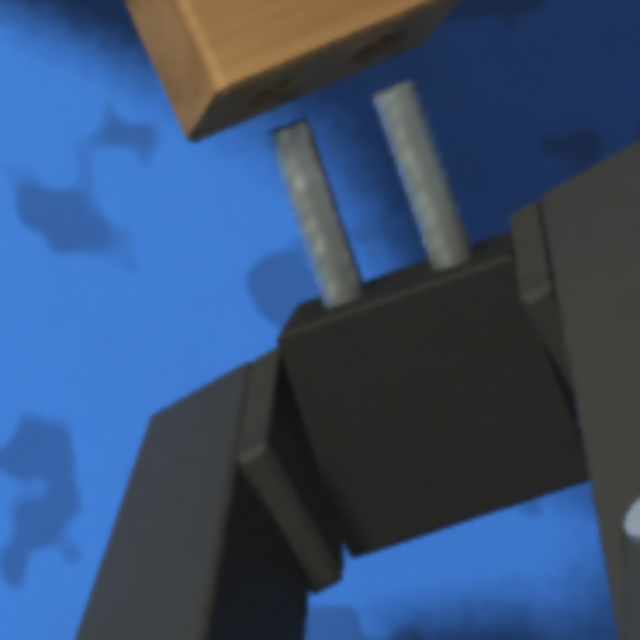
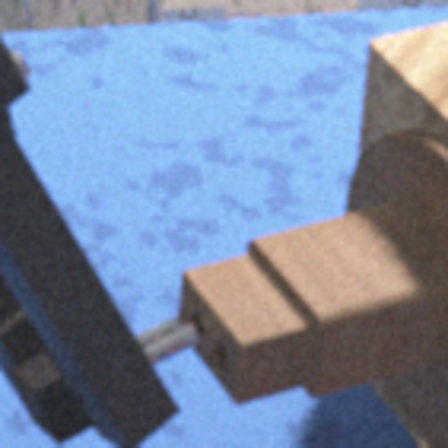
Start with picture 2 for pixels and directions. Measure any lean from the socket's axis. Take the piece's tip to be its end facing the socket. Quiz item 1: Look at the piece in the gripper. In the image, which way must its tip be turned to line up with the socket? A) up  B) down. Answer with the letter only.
B
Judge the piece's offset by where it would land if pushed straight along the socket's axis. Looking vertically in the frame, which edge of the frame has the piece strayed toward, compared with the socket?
The top edge
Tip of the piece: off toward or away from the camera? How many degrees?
Toward, 12°
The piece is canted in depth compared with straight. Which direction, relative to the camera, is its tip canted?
Toward the camera
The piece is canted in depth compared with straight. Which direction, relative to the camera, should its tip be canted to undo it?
Away from the camera
